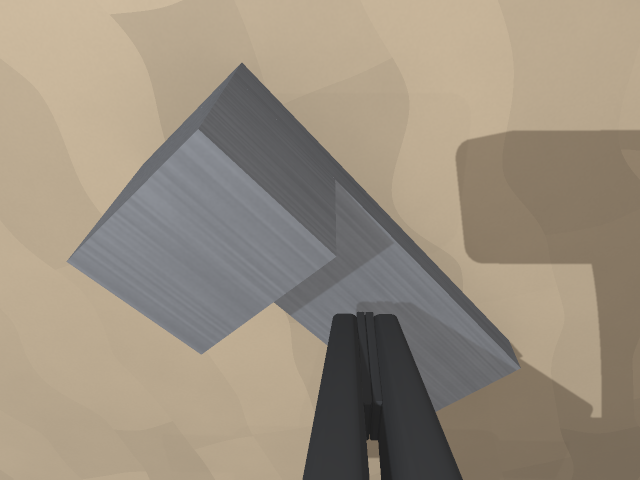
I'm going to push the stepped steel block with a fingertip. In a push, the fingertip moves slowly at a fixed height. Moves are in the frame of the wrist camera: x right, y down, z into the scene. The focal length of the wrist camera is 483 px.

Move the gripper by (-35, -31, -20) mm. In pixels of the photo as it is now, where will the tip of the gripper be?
(214, 206)

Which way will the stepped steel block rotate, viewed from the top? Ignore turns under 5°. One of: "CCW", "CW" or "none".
none
